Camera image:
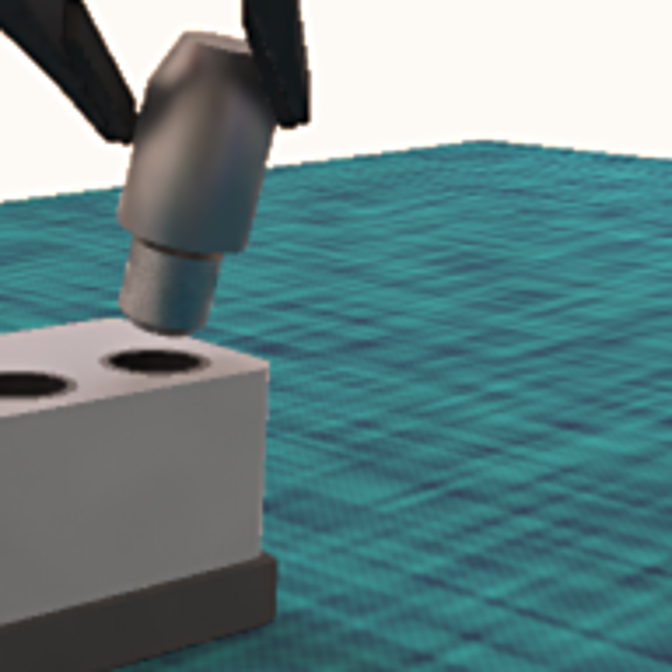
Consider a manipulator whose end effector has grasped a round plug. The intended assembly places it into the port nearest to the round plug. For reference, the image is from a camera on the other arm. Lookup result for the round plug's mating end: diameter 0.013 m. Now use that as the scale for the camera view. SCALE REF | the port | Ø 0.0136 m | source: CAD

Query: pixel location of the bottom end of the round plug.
[159, 325]
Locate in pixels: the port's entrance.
[155, 361]
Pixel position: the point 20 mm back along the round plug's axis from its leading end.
[191, 189]
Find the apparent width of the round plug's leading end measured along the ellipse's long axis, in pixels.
63
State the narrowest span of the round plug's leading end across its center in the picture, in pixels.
20
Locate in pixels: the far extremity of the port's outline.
[155, 350]
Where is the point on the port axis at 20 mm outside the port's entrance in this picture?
[158, 223]
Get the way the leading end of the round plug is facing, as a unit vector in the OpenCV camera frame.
[-0.19, 0.88, 0.43]
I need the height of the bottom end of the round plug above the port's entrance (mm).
6.1
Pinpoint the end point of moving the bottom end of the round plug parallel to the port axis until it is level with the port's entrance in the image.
[158, 367]
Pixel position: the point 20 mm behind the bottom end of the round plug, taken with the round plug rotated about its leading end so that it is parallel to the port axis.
[163, 183]
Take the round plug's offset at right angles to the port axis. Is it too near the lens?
Yes
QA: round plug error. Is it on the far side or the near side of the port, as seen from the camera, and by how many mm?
Near side, 3.3 mm
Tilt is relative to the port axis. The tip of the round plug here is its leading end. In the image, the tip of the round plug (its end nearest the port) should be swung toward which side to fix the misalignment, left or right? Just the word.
right
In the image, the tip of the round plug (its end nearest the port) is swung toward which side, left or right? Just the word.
left
